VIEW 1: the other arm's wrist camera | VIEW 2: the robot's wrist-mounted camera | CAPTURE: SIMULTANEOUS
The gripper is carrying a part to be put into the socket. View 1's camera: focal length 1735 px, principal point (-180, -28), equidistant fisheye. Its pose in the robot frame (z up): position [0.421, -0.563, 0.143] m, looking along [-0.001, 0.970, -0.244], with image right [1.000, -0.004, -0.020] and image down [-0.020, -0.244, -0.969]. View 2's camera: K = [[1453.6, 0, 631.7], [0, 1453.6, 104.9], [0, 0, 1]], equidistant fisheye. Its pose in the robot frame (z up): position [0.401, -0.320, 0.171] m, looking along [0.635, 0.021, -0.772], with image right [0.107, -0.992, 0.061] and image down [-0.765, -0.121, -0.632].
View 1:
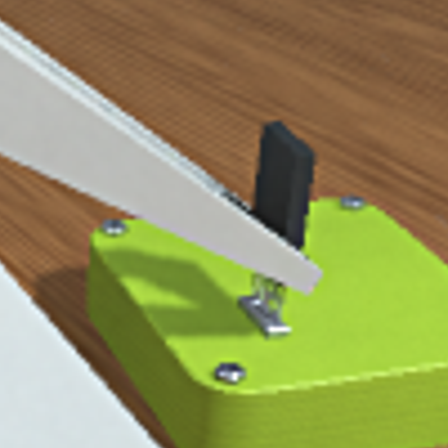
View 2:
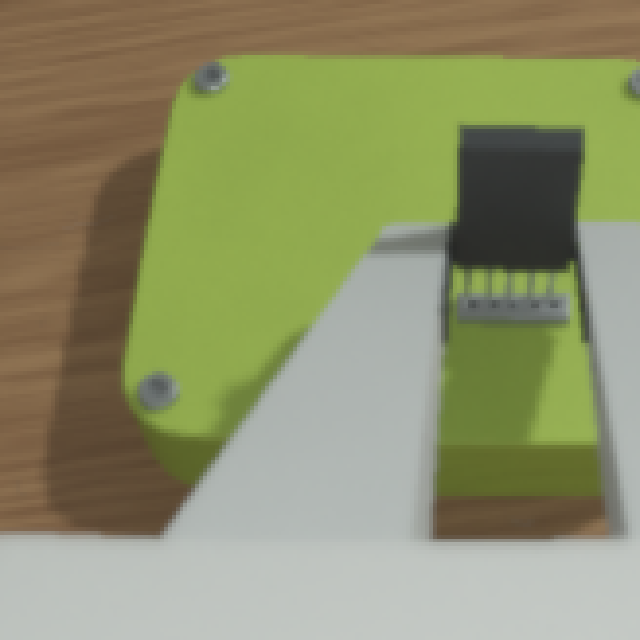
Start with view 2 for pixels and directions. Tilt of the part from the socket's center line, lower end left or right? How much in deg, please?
Left, 3.1°
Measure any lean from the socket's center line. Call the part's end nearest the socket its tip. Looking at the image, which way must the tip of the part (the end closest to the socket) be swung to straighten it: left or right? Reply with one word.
right
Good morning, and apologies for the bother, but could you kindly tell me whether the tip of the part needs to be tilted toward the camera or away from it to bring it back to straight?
Away
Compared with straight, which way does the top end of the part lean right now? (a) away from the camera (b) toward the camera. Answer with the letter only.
a
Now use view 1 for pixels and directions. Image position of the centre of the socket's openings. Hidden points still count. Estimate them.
(263, 310)
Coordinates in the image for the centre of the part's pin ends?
(266, 306)
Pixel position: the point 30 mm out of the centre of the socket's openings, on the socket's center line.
(275, 143)
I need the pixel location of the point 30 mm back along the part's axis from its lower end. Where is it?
(288, 141)
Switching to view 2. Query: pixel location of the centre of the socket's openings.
(513, 304)
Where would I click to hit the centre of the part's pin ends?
(508, 297)
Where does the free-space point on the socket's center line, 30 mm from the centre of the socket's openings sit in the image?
(511, 157)
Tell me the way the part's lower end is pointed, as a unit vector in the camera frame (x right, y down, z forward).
[-0.11, 0.66, 0.74]
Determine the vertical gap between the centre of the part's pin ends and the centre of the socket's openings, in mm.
0.5 mm
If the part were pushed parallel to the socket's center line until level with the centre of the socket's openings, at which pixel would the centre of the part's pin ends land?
(508, 299)
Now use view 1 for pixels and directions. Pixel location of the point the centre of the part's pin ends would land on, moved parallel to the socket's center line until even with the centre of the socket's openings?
(265, 308)
